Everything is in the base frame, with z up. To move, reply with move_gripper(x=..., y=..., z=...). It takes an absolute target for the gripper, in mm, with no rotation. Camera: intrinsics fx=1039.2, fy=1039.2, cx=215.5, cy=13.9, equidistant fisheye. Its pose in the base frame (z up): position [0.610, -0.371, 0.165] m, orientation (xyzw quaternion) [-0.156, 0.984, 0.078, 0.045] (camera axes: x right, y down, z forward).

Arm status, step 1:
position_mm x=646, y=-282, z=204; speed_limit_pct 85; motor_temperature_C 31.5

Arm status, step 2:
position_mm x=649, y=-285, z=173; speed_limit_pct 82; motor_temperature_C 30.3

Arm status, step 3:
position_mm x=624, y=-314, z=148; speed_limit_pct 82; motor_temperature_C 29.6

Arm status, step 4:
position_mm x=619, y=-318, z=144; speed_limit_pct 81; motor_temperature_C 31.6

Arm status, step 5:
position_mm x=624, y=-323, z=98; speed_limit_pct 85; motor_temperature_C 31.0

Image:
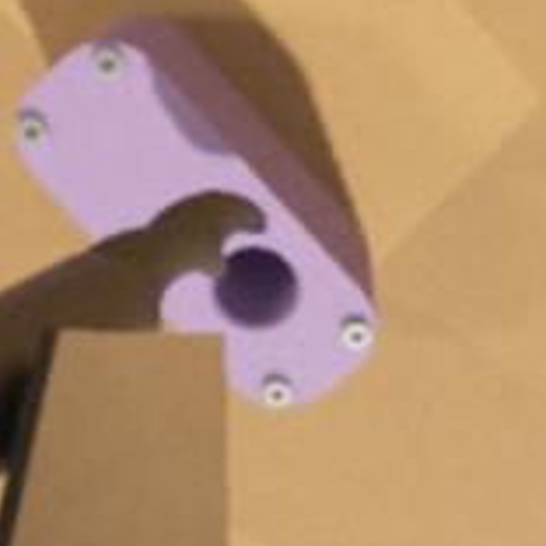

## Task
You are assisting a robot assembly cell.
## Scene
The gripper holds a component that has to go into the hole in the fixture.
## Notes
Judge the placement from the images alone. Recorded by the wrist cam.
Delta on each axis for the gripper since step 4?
x=5, y=-5, z=-46

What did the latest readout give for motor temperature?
31.0 C
